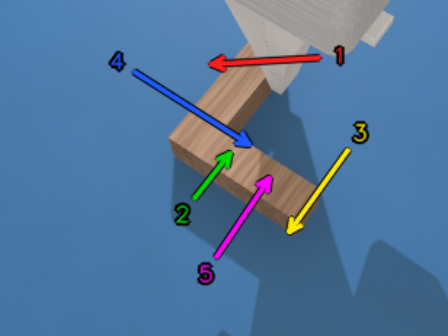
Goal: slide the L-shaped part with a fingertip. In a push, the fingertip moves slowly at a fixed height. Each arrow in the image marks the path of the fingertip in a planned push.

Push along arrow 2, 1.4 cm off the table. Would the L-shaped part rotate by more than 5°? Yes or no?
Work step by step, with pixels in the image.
The push goes from (194, 198) to (229, 153).
In the image, it goes mostly up.
The center of mass is at (242, 136).
The push's line passes through the center of mass.
Pushing up, through the center of mass, slides it with almost no turn.
Answer: No
